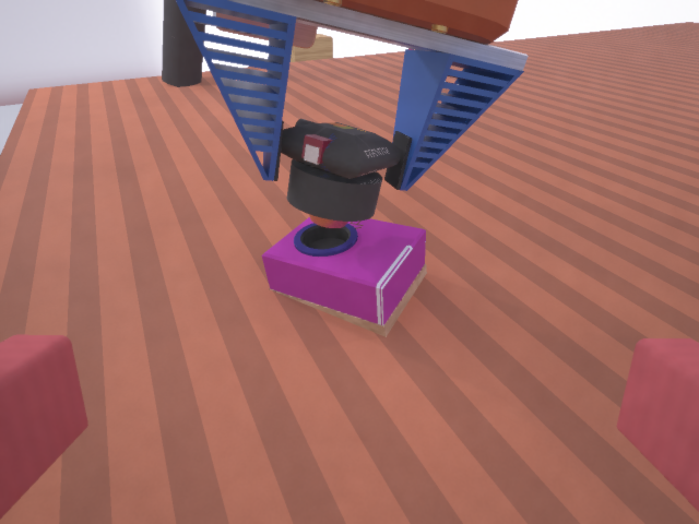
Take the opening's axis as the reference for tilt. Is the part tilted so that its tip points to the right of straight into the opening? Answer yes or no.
no
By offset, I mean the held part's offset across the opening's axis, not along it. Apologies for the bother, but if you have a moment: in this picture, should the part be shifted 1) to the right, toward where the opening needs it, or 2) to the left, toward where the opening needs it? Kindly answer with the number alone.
2
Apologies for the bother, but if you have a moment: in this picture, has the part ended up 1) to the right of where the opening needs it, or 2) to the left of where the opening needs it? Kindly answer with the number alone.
1
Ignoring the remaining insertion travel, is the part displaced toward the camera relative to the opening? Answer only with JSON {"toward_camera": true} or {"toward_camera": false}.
{"toward_camera": true}
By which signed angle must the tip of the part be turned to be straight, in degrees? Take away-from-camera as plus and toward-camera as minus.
+6°
